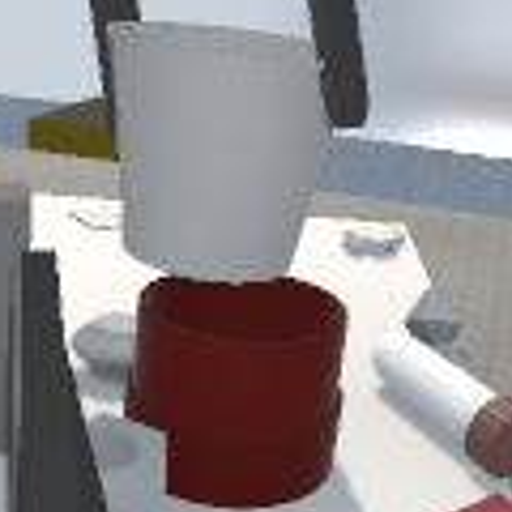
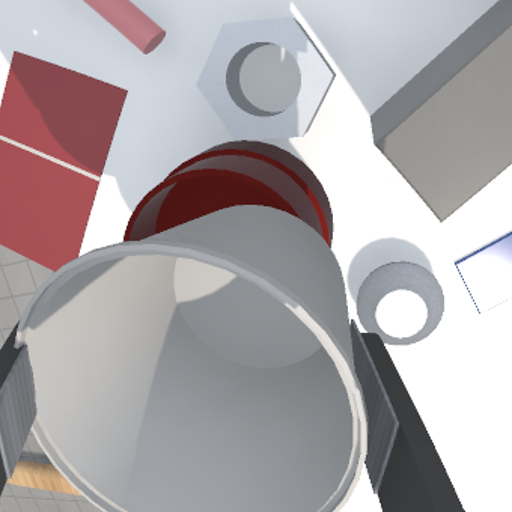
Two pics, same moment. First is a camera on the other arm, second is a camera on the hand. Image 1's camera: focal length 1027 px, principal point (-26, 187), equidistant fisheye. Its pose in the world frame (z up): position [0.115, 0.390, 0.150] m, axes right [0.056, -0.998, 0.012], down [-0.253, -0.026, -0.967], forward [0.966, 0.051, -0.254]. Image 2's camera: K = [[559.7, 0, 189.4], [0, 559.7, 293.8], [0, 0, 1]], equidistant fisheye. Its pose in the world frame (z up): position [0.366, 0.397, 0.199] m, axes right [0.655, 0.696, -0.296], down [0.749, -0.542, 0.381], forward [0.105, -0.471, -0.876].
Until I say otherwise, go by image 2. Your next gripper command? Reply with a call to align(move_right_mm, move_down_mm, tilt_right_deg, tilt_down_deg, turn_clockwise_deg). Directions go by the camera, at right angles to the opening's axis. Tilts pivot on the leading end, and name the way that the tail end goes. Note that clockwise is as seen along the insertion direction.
align(-14.6, -0.8, 3, -2, 0)
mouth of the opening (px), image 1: (244, 302)
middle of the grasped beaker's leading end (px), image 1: (206, 252)
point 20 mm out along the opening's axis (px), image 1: (250, 234)
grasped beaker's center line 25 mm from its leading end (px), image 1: (218, 168)
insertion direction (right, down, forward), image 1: [-0.01, 0.97, 0.25]
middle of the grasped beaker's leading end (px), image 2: (255, 292)
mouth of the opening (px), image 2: (214, 269)
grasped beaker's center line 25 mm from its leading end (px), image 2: (229, 334)
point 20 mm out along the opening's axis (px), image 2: (195, 295)
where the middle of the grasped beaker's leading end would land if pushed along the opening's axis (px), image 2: (263, 277)
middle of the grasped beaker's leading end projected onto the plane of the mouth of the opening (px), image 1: (203, 289)
